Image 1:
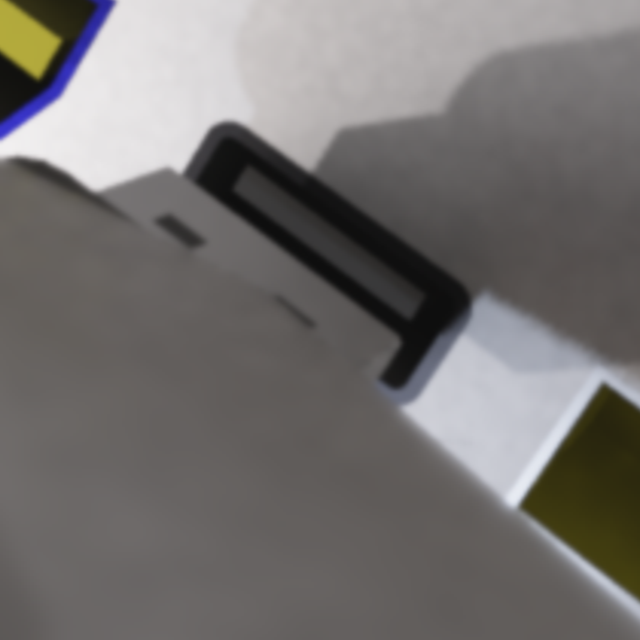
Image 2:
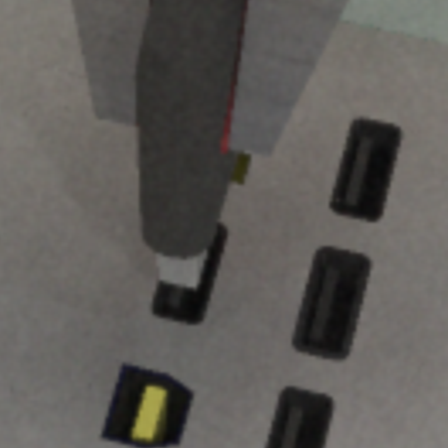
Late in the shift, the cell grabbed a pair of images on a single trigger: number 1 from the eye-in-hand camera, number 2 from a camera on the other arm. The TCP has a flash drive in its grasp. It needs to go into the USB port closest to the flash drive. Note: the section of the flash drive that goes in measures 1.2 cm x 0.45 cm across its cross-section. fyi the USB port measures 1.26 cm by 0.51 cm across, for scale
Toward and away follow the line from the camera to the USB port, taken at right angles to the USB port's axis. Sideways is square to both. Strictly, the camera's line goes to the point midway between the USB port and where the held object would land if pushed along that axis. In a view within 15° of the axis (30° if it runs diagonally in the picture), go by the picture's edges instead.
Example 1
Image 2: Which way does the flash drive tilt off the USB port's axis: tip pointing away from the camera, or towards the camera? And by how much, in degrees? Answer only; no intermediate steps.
0 deg
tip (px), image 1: (255, 291)
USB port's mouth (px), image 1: (311, 260)
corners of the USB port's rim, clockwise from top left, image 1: (225, 130), (461, 302), (399, 395), (169, 221)
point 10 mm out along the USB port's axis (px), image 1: (231, 303)
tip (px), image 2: (190, 240)
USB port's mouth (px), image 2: (189, 269)
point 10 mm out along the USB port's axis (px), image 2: (190, 228)
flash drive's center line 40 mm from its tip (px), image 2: (192, 42)
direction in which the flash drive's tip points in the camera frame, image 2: [0.01, 0.41, 0.91]
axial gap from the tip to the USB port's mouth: 7.2 mm
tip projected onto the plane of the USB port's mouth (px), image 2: (190, 269)
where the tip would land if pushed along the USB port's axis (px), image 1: (311, 261)
